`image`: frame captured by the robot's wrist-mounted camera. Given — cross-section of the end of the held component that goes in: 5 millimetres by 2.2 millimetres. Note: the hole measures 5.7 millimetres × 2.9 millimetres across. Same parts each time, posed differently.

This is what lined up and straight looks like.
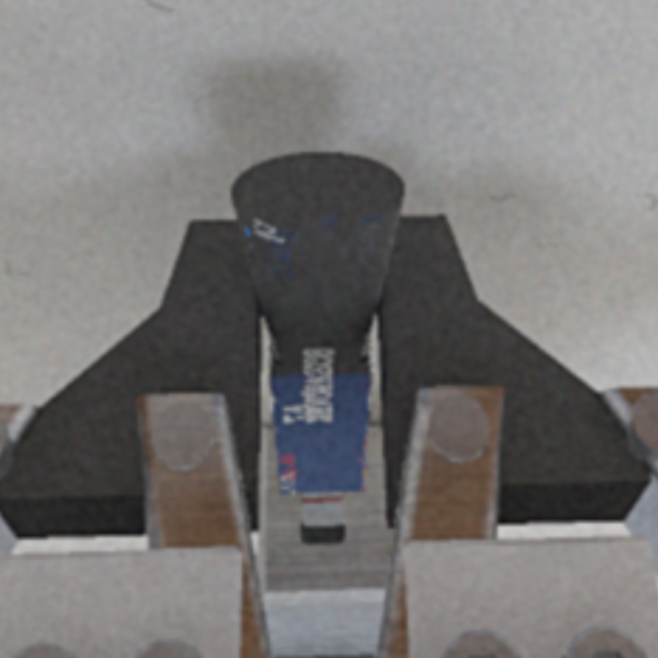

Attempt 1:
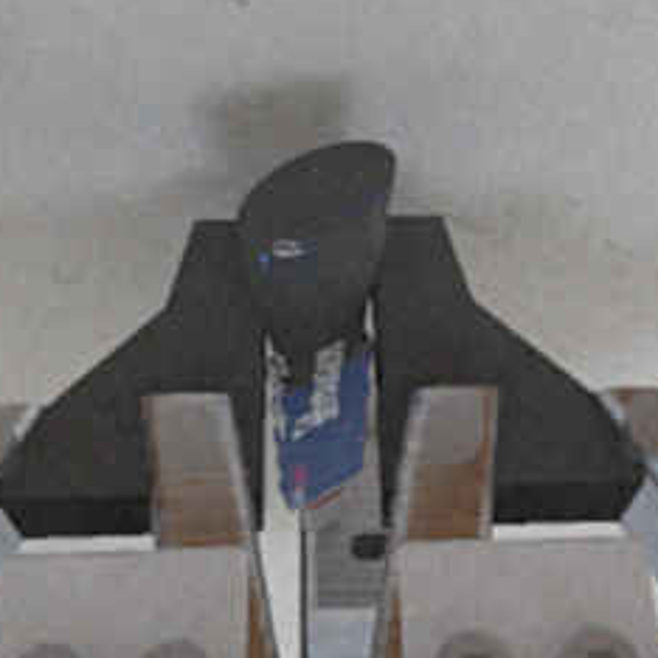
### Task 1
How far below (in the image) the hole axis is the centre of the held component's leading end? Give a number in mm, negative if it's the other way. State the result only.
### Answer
-2.8
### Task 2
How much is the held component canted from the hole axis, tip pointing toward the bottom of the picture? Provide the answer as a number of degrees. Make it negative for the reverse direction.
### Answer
0.0
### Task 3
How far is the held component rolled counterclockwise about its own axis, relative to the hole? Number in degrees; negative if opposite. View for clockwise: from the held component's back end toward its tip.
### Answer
26.4
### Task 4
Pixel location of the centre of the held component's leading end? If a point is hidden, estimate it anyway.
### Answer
(322, 516)
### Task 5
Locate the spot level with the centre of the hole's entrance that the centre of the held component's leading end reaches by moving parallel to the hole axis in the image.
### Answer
(322, 520)
